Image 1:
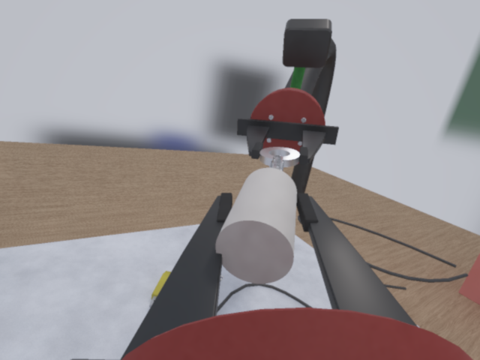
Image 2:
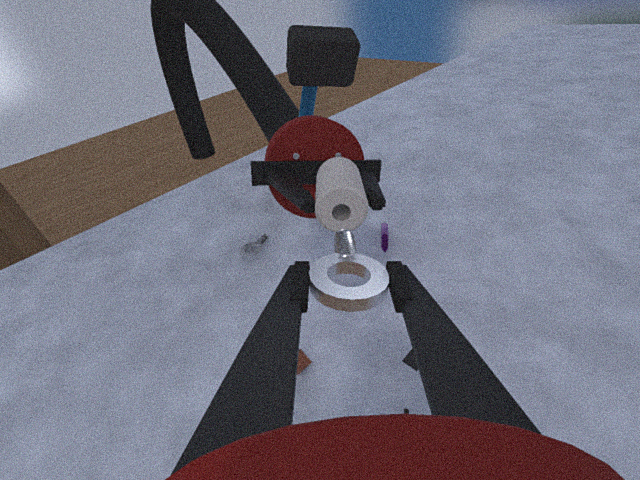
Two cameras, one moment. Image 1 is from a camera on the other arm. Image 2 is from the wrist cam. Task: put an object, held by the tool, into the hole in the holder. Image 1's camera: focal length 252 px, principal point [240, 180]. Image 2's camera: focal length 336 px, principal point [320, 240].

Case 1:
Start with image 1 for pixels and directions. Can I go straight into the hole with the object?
Yes. It's lined up and straight, so push it straight in.
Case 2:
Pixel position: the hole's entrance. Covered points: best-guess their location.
[270, 192]
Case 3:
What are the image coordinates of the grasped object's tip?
[275, 173]
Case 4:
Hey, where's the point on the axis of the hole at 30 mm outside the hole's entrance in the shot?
[275, 172]
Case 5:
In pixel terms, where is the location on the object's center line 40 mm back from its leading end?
[279, 154]
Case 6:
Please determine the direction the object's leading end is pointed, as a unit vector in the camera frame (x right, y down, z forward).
[-0.22, 0.41, -0.89]
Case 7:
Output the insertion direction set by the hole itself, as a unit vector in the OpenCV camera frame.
[-0.22, 0.41, -0.89]
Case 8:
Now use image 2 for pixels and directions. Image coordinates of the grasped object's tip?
[344, 237]
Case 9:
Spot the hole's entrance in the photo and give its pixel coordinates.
[341, 212]
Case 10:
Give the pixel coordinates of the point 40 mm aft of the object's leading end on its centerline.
[349, 289]
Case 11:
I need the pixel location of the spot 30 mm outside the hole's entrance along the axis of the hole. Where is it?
[344, 239]
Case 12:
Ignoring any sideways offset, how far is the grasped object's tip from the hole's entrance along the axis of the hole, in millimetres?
28.6 mm
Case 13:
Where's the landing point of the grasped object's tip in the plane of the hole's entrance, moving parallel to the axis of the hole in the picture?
[341, 212]
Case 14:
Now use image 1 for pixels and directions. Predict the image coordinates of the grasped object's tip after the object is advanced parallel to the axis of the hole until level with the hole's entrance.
[270, 192]
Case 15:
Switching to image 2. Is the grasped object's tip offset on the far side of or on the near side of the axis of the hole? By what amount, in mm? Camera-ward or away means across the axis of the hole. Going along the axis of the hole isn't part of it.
Near side, 0.2 mm
